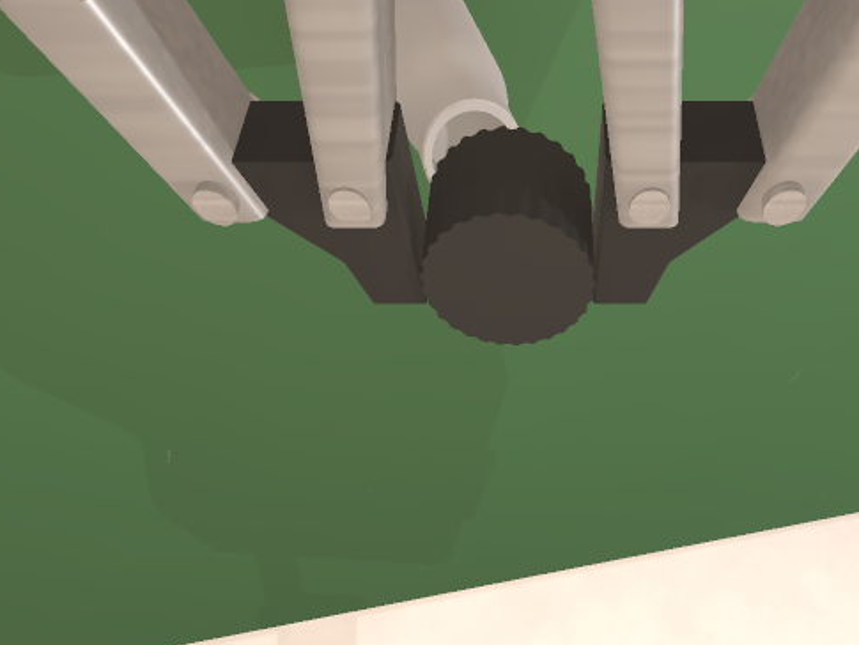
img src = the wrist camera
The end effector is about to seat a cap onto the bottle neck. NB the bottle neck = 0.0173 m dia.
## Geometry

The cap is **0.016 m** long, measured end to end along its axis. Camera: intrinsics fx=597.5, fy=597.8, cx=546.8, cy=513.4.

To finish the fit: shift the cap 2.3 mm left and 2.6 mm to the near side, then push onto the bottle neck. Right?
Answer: No. That move goes the wrong way. Tilt the cap's tail end 17° right and 3° to the near side, pivoting on its leading end. Move the cap 2.3 mm left and 2.6 mm to the far side. Then guide it straight on.
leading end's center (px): (511, 206)
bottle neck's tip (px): (474, 157)
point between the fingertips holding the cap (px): (510, 275)
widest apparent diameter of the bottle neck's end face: 109 px
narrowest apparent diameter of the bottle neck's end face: 101 px
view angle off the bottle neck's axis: 28°
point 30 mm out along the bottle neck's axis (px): (518, 264)
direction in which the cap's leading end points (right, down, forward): [0.00, -0.91, 0.40]
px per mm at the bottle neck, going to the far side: 6.1
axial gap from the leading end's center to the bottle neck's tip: 20.8 mm
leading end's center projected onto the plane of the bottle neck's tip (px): (480, 136)
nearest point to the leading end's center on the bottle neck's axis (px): (503, 228)
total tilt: 18°
